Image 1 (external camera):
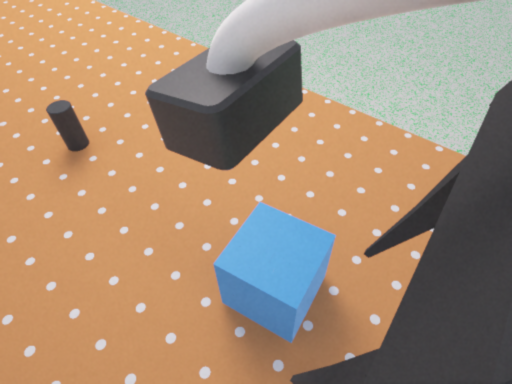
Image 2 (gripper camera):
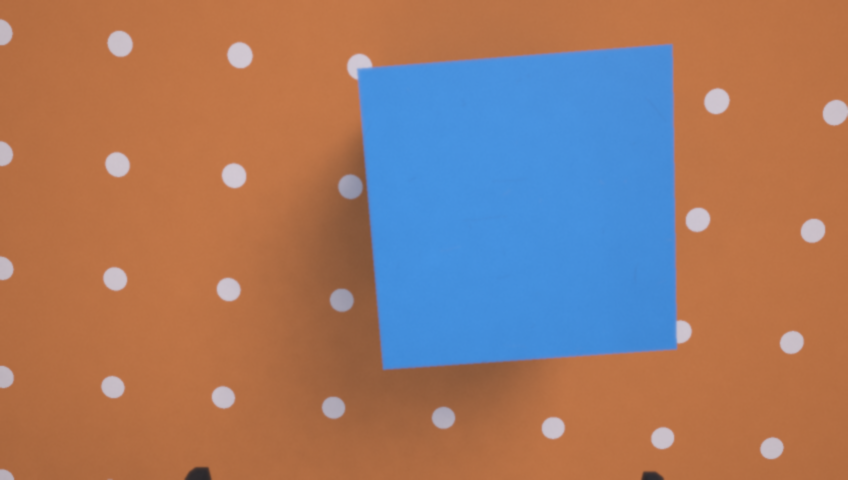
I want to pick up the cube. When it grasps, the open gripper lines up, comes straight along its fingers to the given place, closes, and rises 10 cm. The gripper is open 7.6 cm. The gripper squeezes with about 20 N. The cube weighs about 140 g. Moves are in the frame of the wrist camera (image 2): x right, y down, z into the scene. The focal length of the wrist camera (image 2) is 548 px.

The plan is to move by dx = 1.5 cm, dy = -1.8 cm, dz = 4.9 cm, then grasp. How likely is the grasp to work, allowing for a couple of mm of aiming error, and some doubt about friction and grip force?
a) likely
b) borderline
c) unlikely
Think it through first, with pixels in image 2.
Open fingertips: [337, 329] and [624, 331]
Their height above the table: 1.0 cm
Way in: clear.
Between the pads: nothing. They close 0.4 cm to the side of it.
Answer: c

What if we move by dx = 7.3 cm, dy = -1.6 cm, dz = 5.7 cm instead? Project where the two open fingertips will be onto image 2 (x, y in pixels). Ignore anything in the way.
[548, 331] and [820, 334]

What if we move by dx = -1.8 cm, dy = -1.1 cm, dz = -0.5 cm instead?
[94, 419] and [547, 423]

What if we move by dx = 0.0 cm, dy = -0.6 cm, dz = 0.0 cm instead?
[210, 442] and [641, 446]

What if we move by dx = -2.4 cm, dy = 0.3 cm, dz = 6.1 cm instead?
[210, 391] and [473, 394]

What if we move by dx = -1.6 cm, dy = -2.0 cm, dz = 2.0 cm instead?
[173, 340] and [529, 343]

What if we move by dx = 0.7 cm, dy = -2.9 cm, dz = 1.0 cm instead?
[265, 302] and [657, 305]
